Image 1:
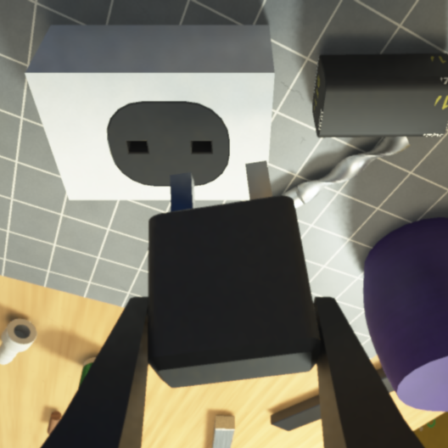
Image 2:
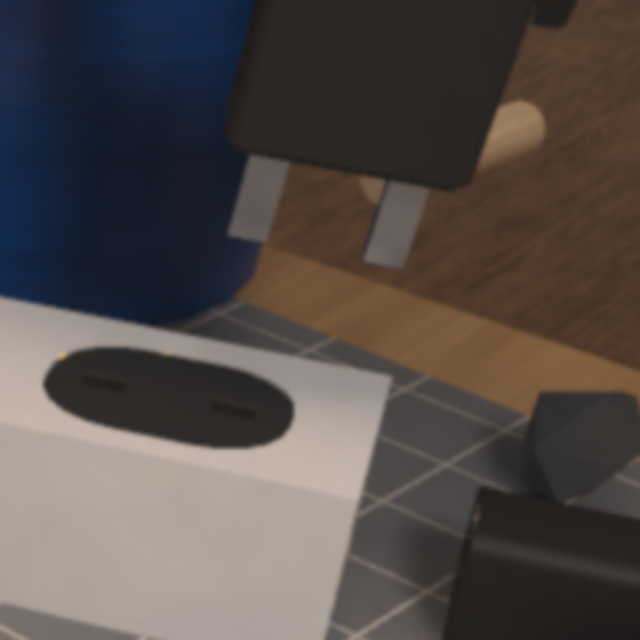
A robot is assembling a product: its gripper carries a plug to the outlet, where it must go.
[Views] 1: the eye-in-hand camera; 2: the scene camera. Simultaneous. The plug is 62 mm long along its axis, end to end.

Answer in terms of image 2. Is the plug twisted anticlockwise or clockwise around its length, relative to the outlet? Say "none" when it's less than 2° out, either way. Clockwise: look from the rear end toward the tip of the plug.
anticlockwise
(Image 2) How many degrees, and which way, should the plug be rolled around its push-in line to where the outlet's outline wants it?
8° clockwise.
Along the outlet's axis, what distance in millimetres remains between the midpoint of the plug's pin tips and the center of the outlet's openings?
26.5 mm
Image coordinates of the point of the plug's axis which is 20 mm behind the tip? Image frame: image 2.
[347, 139]
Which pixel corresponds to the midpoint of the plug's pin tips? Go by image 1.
[218, 171]
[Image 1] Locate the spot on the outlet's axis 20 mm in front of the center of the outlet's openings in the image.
[164, 184]
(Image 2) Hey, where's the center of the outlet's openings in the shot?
[168, 395]
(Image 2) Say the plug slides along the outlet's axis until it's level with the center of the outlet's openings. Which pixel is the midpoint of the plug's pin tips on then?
[282, 393]
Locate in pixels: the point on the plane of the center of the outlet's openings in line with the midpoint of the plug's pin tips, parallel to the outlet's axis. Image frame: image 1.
[220, 121]
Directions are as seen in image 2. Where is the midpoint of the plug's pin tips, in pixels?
[314, 247]
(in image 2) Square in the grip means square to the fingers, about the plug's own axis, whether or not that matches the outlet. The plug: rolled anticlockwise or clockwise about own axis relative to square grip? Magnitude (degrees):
7° anticlockwise
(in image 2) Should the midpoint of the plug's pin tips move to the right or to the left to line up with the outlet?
left
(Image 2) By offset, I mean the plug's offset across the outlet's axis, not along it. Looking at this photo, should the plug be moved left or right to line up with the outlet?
It should be moved left.
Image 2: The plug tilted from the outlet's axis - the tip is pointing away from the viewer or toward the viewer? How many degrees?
9° away
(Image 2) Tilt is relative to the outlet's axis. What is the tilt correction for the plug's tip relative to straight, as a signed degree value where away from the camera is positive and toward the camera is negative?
-9°
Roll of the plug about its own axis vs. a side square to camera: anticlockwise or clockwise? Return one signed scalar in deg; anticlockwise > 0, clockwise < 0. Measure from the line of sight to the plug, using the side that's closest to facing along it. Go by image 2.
7
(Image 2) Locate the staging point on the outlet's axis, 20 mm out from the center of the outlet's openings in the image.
[189, 285]
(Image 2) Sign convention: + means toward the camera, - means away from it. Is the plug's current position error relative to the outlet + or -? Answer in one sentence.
The error is -.
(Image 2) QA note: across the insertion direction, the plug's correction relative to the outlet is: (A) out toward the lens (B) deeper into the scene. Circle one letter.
A
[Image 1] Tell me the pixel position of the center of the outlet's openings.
[169, 147]
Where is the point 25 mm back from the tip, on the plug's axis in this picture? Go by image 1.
[225, 240]
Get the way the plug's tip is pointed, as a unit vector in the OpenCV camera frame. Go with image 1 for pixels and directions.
[-0.08, -0.87, 0.48]
